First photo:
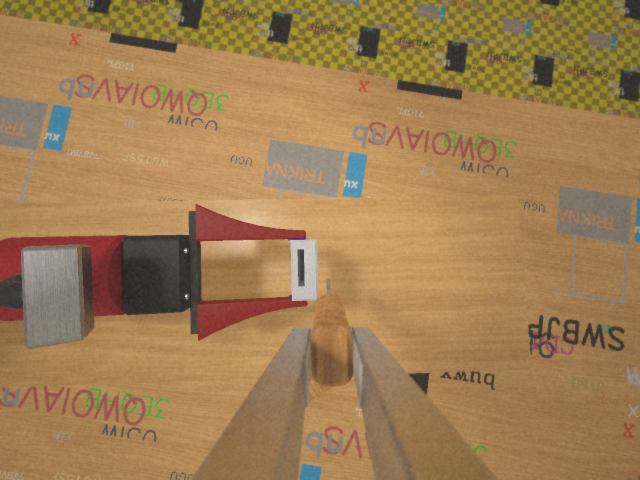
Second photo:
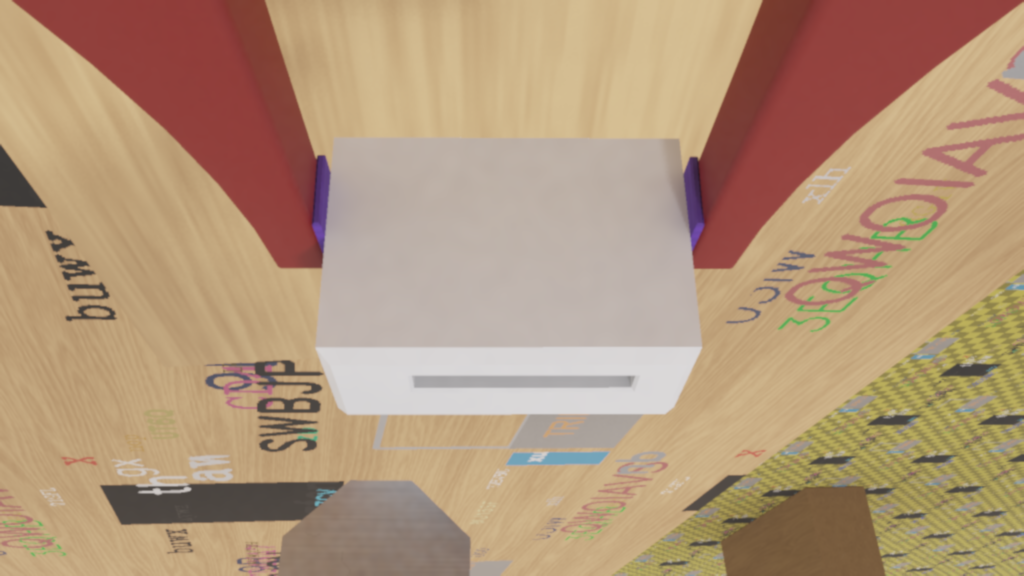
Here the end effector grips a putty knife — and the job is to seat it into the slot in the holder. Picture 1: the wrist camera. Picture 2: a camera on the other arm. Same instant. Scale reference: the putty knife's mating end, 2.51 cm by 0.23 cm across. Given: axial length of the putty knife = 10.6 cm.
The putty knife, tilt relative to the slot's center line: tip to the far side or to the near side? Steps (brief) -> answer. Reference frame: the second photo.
If it were straight, the putty knife would be seen about 74° from end-on
It's seen about 72° from end-on
Its tail end leans 74 - 72 = 2° to the near side, so its tip points to the far side
So: Far side

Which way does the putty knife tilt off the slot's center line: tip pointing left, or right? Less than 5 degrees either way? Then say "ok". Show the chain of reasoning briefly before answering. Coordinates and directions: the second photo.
Tip at (381, 481)
10 mm back along its center line: (376, 554)
If it were straight, that would be at (377, 554)
The difference has a component of 1.3 px left
At about 7.52 px/mm, that's 1.3 / 7.52 = 0.2 mm
Its tail end leans asin(0.2 / 10) = 1° that way, so its tip points right
So: ok

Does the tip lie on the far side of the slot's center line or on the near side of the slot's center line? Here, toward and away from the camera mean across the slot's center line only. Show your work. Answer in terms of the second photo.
Tip at (381, 481), slot at (523, 384)
Gap along the axis ≈ 6.6 mm
Pushed straight in, it lands at (383, 436)
Its miss has a component of 53.8 px to the far side
Scale that way ≈ 2.63 px/mm
Offset = 53.8 / 2.63 = 20.5 mm
So: Far side
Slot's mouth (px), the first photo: (301, 267)
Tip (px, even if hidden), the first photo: (328, 294)
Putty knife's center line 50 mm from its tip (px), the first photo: (329, 313)
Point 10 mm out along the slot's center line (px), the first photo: (300, 269)
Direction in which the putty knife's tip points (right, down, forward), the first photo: [0.00, 0.00, 1.00]
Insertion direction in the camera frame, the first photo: [-0.03, 0.02, 1.00]
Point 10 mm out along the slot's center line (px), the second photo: (525, 461)
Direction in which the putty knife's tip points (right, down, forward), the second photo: [0.00, -0.87, 0.49]
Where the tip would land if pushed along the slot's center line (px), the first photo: (328, 292)
